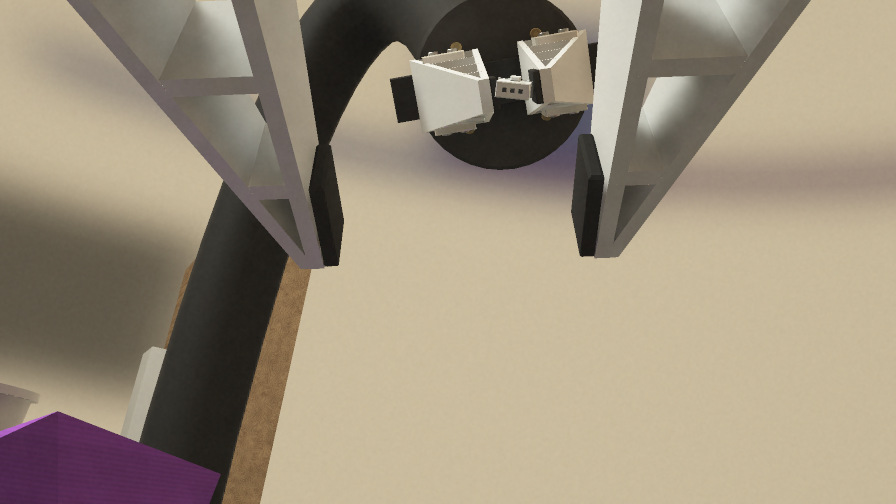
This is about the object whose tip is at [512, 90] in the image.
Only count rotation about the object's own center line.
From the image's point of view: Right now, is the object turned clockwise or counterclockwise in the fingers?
Clockwise

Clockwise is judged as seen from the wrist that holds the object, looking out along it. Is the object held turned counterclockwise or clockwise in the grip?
Counterclockwise

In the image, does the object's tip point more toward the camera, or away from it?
Toward
